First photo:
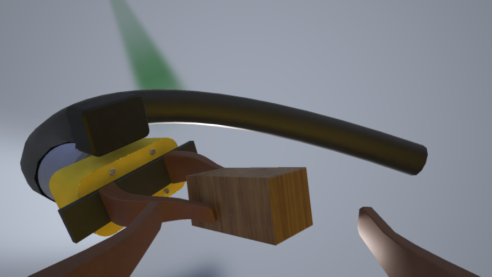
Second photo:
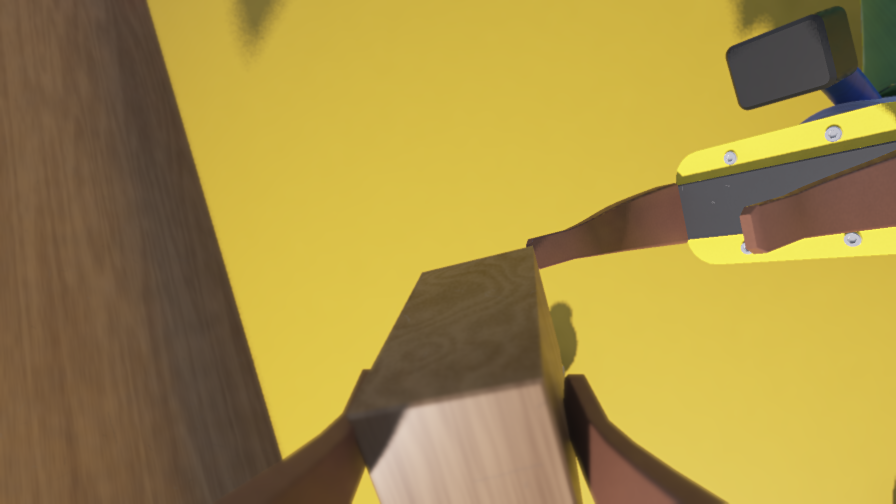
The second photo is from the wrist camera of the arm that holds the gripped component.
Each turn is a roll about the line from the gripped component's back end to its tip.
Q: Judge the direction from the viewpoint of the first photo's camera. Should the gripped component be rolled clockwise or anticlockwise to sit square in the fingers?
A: Anticlockwise
